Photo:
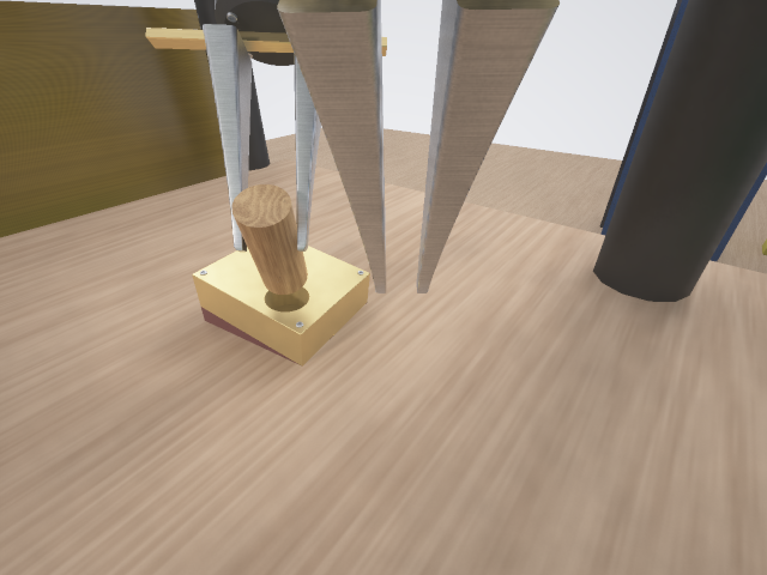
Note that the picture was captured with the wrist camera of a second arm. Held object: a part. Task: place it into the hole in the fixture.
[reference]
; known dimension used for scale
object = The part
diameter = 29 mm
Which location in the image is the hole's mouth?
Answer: (287, 297)
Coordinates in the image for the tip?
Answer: (285, 275)
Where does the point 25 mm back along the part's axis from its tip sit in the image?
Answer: (277, 253)
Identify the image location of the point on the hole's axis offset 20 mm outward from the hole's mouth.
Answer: (285, 274)
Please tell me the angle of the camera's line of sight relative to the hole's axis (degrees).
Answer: 50
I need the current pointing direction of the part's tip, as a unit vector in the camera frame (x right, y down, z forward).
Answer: [-0.06, 0.51, 0.86]
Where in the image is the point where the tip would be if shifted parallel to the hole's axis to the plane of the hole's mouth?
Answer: (287, 297)
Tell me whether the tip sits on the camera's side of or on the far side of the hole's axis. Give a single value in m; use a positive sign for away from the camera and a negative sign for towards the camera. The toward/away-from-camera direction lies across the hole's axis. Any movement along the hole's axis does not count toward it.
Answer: 0.000
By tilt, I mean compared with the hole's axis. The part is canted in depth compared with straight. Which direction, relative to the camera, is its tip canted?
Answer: Away from the camera
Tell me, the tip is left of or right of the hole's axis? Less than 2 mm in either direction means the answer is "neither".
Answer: neither
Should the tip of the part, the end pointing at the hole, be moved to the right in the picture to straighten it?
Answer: No
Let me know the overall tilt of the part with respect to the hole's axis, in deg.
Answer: 21
